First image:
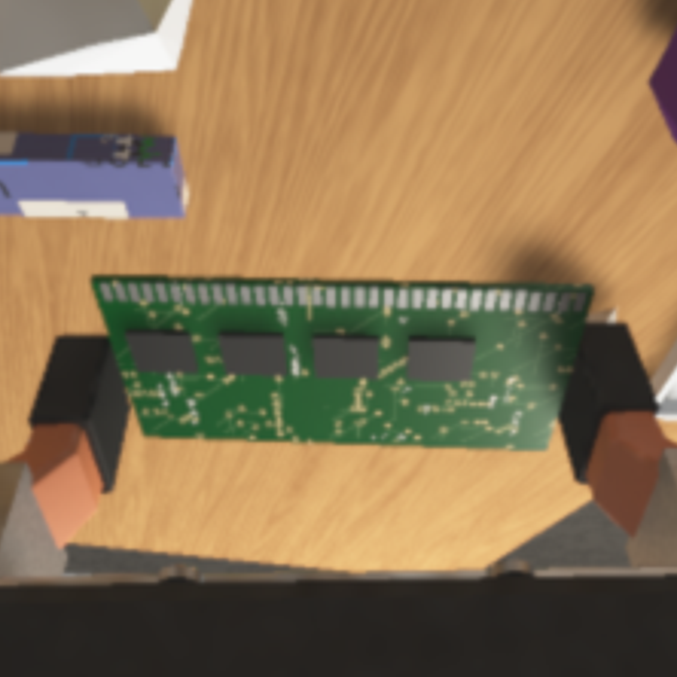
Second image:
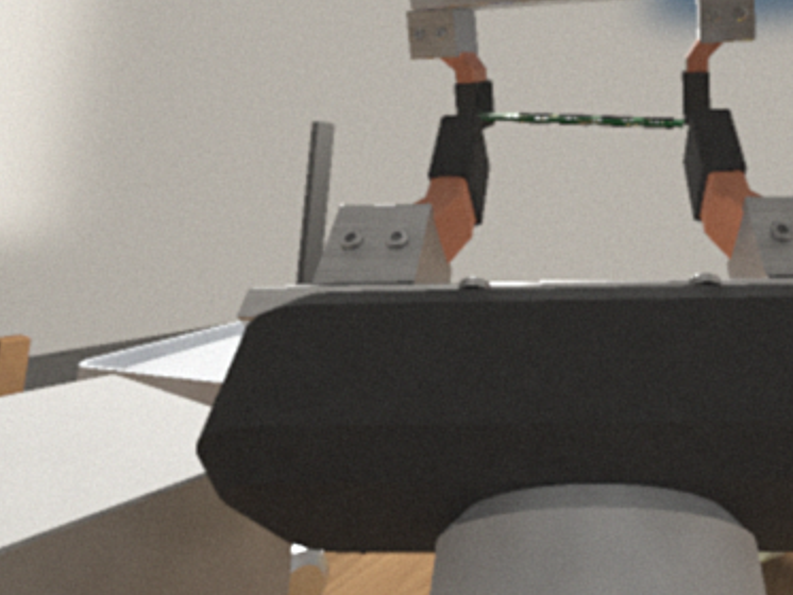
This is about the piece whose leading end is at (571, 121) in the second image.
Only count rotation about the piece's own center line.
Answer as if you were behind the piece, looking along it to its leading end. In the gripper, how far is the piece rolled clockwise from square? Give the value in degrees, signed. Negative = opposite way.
-4

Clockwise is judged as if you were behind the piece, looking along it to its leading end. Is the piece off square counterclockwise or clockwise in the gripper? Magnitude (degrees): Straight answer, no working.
counterclockwise, 4°

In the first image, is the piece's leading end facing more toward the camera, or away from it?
toward

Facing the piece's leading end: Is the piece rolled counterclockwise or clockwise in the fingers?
clockwise

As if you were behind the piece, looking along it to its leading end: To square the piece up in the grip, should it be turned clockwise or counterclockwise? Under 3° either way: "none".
clockwise
